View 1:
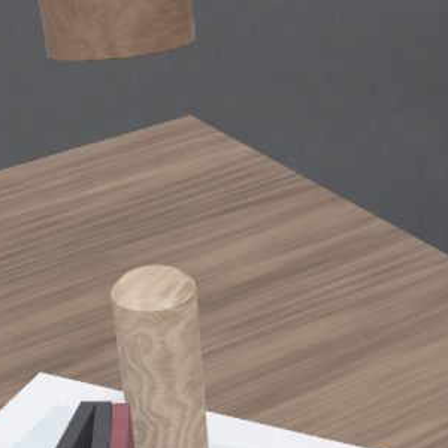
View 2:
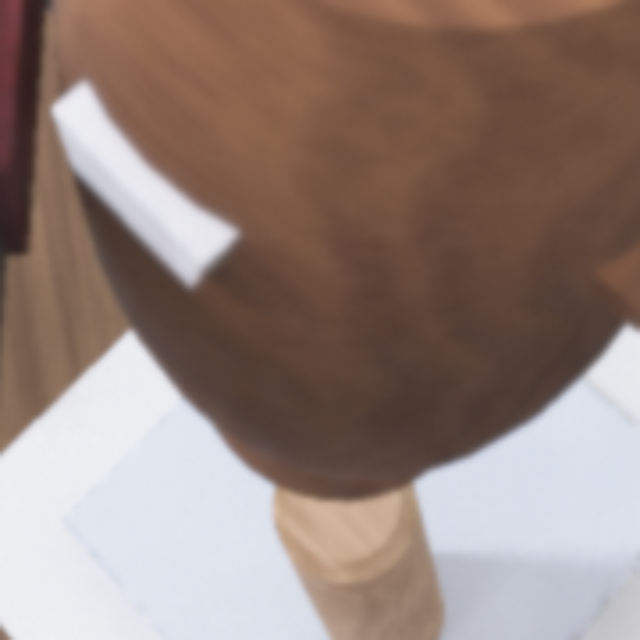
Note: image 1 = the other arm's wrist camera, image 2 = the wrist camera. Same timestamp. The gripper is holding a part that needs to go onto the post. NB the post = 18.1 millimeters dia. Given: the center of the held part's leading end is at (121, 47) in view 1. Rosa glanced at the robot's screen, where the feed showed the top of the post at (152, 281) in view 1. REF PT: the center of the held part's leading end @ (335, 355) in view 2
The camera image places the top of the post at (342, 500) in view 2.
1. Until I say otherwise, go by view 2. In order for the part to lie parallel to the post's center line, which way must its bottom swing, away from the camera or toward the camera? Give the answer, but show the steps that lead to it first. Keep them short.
Bottom at (335, 355)
50 mm back along its center line: (374, 127)
If it were straight, that would be at (261, 118)
The difference has a component of 41.6 px toward the camera
At about 11.84 px/mm, that's 41.6 / 11.84 = 3.5 mm
Its back end leans asin(3.5 / 50) = 4° that way, so its bottom points away from the camera
Final answer: toward

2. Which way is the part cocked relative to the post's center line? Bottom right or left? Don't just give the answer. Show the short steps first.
Bottom at (335, 355)
50 mm back along its center line: (374, 127)
If it were straight, that would be at (261, 118)
The difference has a component of 103.4 px right
At about 13.25 px/mm, that's 103.4 / 13.25 = 7.8 mm
Its back end leans asin(7.8 / 50) = 9° that way, so its bottom points left
Final answer: left

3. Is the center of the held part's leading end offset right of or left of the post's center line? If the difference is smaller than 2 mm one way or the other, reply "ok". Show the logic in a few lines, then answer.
Bottom at (335, 355), post at (342, 500)
Gap along the axis ≈ 48.3 mm
Pushed straight on, it lands at (379, 498)
Its miss has a component of 36.0 px right
Scale that way ≈ 8.19 px/mm
Offset = 36.0 / 8.19 = 4.4 mm
Final answer: right

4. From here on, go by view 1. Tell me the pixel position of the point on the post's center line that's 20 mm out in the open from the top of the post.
(143, 193)

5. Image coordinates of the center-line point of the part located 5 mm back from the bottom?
(117, 20)

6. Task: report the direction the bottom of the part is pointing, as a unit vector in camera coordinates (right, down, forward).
[0.09, 0.90, 0.43]

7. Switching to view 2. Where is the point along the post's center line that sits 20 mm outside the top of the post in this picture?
(323, 448)

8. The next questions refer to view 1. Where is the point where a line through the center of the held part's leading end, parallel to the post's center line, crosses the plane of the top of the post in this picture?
(145, 271)
